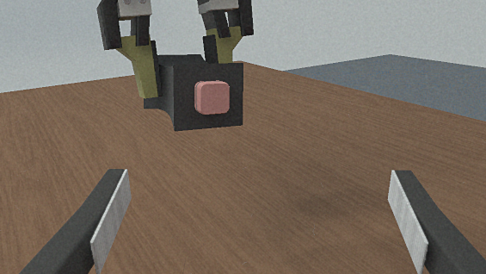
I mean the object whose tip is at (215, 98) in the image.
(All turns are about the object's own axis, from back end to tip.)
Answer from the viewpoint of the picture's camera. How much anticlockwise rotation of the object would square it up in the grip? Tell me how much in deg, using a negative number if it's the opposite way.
5

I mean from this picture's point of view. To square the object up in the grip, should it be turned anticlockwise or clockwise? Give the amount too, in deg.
anticlockwise, 5 degrees

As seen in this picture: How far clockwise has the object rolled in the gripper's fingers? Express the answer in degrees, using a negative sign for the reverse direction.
5
